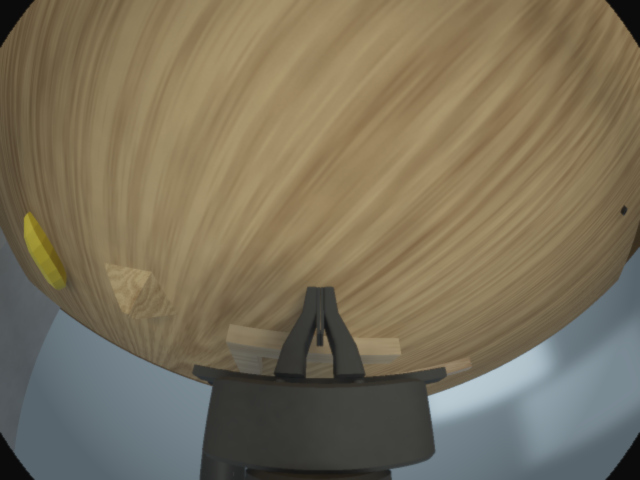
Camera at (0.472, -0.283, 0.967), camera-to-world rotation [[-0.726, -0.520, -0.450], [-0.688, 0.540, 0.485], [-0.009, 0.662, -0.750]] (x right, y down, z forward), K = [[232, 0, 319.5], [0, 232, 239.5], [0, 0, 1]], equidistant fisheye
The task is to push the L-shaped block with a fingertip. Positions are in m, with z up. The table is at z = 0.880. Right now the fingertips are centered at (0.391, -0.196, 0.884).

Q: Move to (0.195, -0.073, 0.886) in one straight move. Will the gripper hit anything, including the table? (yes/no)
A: yes
